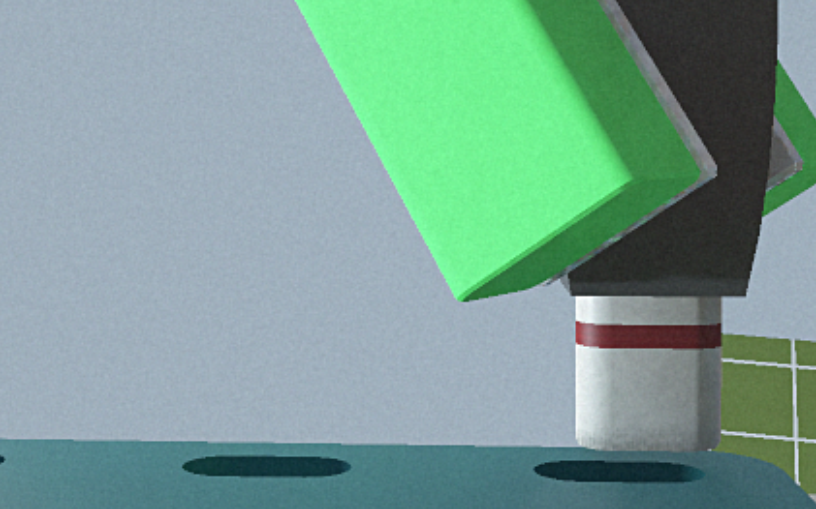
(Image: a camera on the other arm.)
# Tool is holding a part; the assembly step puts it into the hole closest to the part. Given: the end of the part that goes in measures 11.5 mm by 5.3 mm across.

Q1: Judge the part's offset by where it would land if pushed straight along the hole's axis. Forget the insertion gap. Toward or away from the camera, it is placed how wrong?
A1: Too far away from the camera

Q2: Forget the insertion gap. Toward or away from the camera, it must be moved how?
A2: Toward the camera

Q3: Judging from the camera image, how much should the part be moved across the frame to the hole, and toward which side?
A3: 2 mm toward the left

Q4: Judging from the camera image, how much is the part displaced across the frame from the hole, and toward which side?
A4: 2 mm toward the right

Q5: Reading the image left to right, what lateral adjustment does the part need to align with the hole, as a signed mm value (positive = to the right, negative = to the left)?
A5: -2 mm
